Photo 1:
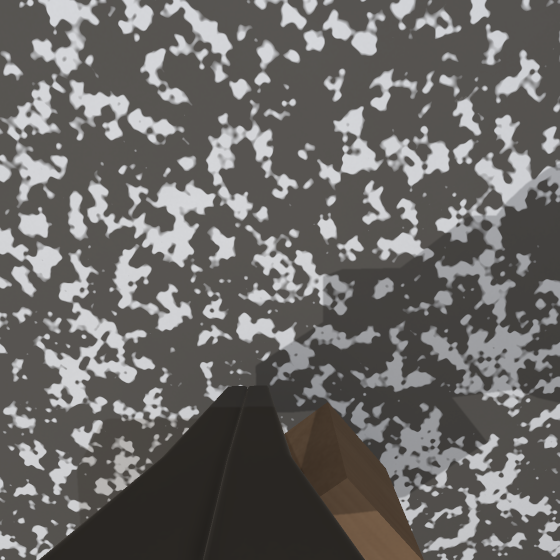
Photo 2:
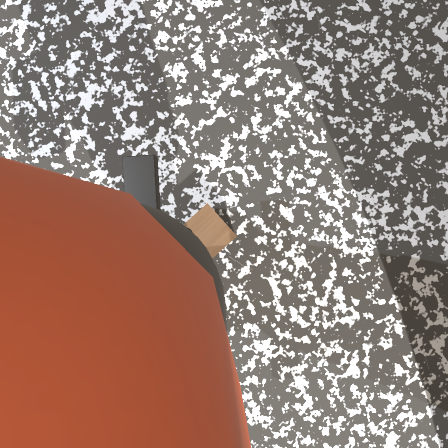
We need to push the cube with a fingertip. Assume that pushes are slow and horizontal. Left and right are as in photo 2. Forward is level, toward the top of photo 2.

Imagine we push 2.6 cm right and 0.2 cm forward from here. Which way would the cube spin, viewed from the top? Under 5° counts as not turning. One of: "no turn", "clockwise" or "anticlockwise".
anticlockwise
